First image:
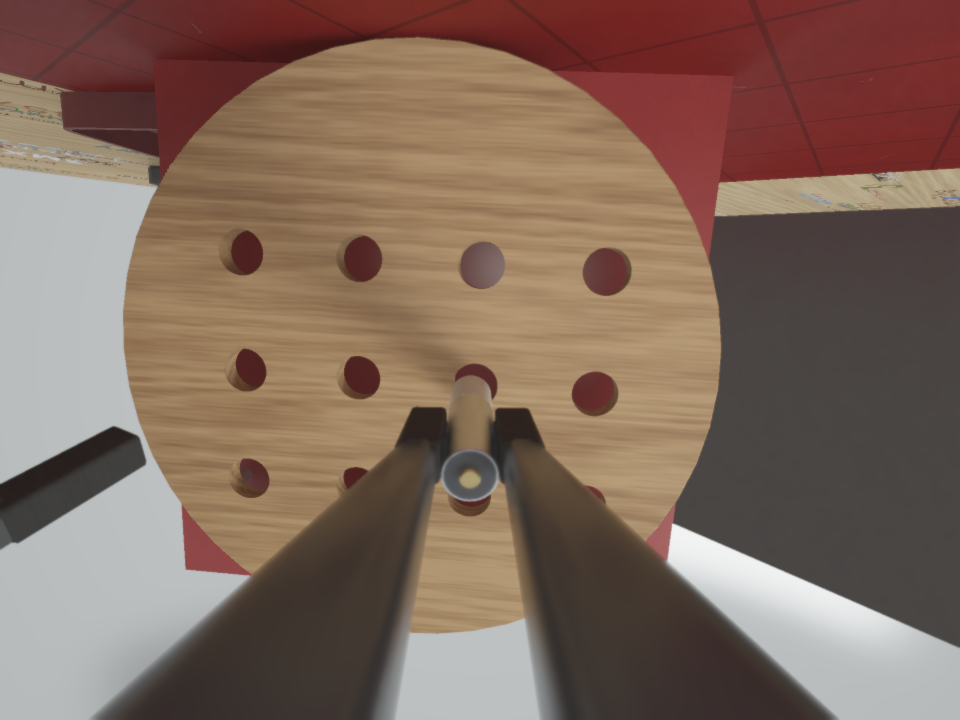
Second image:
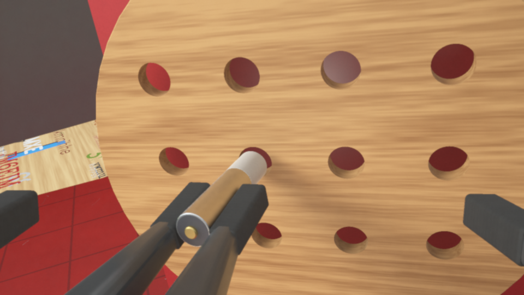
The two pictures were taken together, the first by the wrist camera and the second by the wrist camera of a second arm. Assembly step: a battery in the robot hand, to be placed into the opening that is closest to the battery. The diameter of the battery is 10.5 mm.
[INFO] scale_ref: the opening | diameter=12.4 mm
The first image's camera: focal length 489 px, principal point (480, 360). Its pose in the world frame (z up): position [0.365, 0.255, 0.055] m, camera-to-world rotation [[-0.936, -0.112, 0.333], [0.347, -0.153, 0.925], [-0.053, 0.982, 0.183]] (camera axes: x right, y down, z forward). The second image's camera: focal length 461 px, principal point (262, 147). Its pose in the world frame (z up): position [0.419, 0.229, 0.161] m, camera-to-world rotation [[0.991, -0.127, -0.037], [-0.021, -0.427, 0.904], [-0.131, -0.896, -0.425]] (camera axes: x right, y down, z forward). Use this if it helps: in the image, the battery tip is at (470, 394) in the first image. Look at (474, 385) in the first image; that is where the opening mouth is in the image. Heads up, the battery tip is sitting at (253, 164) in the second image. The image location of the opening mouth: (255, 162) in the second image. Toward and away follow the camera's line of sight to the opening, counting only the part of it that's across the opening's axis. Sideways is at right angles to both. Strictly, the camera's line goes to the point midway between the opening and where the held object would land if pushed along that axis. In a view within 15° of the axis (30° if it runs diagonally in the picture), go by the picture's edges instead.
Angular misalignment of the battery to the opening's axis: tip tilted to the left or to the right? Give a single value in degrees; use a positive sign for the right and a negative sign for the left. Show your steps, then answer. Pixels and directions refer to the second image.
Tip at (253, 164)
30 mm back along its center line: (215, 205)
If it were straight, that would be at (225, 213)
The difference has a component of 12.3 px to the left
At about 3.41 px/mm, that's 12.3 / 3.41 = 3.6 mm
Its rear end leans asin(3.6 / 30) = 7° that way, so its tip points to the right
Final answer: 7
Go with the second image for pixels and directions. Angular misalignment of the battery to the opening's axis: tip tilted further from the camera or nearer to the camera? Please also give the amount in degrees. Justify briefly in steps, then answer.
If it were straight, the battery would be seen about 33° from end-on
It's seen about 33° from end-on
Its rear end leans 33 - 33 = 0°
Final answer: 0°
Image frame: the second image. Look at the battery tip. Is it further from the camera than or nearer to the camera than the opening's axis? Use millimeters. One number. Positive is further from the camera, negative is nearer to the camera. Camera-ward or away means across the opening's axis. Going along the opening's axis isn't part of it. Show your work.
The second image: tip at (253, 164), opening at (255, 162)
The first image: tip at (470, 394), opening at (474, 385)
Let g be the gap along the axis, d the offset away from the second image's camera, and s the offset to the right in the second image
s ≈ -0.1 mm
In the second image it looks 1.1 mm out along the axis: 0.54 g + 0.84 d = 1.1
In the first image it looks 2.4 mm out along the axis: 0.24 g - 0.92 d - 0.3 s = 2.4
Solving: g = 4.3 mm, d = -1.5 mm
Final answer: -1.5
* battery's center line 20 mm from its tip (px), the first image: (470, 423)
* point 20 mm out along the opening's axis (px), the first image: (467, 405)
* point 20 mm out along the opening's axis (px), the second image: (238, 191)
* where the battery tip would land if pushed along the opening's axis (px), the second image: (256, 159)
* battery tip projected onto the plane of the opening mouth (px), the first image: (472, 390)
